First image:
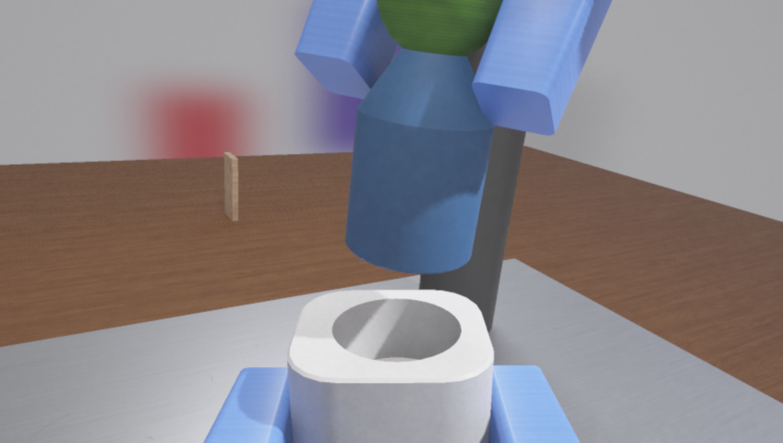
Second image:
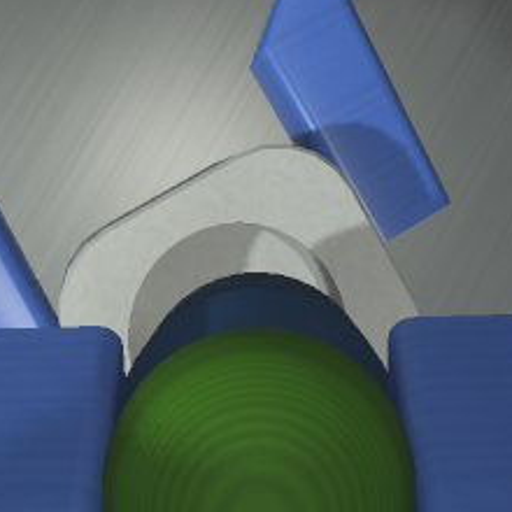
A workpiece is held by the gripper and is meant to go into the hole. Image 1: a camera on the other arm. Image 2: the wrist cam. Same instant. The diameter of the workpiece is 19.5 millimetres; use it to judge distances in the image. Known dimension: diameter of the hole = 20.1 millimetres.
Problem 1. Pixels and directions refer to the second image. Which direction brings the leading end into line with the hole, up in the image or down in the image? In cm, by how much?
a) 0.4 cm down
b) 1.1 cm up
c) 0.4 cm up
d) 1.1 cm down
c

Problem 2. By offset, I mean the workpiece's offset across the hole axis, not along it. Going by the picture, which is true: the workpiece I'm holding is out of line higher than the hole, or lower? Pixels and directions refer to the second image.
lower

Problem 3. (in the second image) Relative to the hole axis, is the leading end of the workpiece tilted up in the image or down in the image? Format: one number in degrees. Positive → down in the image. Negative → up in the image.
-1

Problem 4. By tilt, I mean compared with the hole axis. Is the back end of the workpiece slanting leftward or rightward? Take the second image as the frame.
It slants leftward.
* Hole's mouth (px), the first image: (396, 326)
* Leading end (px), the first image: (407, 247)
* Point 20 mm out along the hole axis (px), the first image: (396, 203)
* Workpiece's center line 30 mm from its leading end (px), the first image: (435, 45)
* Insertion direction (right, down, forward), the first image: [0.00, 0.95, 0.31]
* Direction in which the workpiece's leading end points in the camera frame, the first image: [-0.12, 0.93, 0.35]
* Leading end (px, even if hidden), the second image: (256, 393)
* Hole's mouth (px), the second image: (239, 335)
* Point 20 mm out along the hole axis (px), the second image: (269, 356)
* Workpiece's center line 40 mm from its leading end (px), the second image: (259, 500)
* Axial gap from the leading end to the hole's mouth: 1.2 cm
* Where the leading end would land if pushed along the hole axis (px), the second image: (239, 377)
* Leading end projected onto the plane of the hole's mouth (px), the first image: (407, 316)

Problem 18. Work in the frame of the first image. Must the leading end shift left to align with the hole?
Yes

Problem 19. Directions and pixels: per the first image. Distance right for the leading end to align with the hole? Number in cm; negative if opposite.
-0.2

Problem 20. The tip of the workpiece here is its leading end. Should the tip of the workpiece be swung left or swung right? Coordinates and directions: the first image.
It should be swung right.

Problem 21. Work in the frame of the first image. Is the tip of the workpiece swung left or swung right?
It's swung left.
